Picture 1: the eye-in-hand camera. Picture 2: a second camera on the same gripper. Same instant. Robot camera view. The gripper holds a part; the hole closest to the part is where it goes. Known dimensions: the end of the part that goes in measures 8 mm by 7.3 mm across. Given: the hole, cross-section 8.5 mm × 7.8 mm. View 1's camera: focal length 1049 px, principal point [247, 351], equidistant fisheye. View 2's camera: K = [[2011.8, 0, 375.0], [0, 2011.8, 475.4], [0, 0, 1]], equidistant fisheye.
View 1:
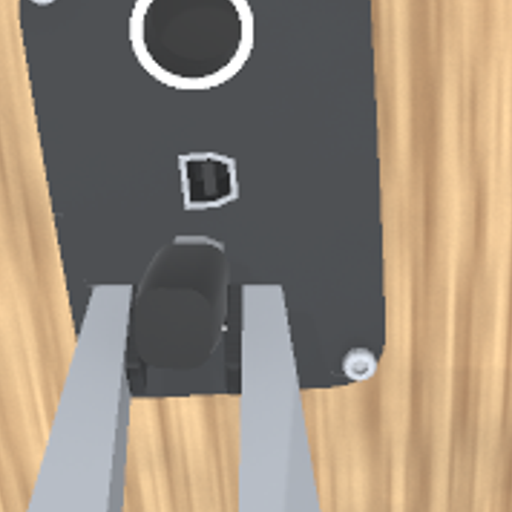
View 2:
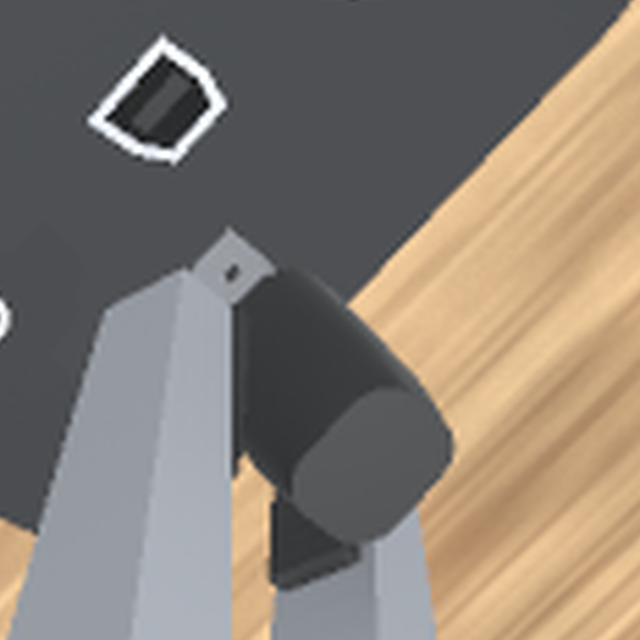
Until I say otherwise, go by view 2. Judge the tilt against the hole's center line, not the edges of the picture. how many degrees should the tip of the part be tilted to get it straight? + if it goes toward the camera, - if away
+4°
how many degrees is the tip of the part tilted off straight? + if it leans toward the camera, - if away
-4°
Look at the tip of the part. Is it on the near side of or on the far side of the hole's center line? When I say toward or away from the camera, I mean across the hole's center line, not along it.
Far side
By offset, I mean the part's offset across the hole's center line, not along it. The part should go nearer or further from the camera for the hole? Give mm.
Nearer, 1 mm.
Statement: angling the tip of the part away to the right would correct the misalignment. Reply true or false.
true
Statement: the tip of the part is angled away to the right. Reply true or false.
false
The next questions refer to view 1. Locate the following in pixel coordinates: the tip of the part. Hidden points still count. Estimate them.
[199, 259]
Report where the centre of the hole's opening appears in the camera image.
[209, 180]
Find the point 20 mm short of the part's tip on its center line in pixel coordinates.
[184, 300]
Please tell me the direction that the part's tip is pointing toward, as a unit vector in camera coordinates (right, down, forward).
[0.07, -0.37, 0.93]
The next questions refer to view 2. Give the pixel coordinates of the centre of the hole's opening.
[162, 106]
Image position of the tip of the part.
[225, 287]
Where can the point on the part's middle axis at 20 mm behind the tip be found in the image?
[312, 393]
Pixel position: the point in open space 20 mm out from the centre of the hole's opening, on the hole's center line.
[214, 208]
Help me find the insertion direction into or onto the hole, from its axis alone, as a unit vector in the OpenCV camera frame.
[-0.31, -0.59, 0.75]
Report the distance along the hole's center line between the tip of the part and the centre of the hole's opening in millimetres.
29 mm
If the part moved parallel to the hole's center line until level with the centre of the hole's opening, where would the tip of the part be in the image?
[147, 128]
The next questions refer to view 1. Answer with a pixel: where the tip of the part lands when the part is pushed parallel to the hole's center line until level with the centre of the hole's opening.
[212, 193]
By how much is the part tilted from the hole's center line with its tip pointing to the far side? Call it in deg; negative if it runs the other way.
8
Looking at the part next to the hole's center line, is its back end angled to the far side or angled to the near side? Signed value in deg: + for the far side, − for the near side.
-8
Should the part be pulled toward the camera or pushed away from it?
pulled
